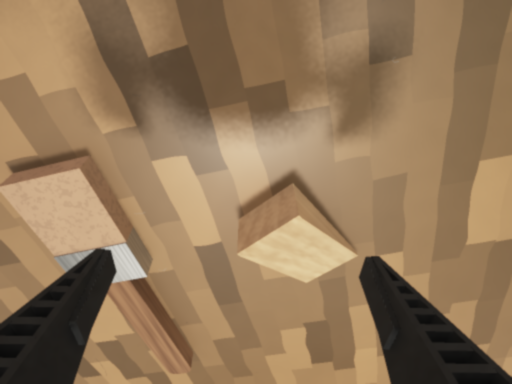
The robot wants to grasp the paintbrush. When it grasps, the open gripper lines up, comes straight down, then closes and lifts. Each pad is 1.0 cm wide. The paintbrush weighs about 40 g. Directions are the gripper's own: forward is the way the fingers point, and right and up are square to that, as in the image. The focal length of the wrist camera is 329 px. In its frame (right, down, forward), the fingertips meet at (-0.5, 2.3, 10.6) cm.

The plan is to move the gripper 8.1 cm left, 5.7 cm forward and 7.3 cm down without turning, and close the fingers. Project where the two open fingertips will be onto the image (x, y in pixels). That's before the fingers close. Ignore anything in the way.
(30, 271) and (170, 275)

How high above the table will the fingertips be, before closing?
0.5 cm

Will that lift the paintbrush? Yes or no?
Yes

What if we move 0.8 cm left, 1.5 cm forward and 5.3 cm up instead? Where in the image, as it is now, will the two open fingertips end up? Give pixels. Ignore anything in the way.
(62, 74) and (361, 88)

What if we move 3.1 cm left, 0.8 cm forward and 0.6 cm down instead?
(33, 253) and (265, 259)
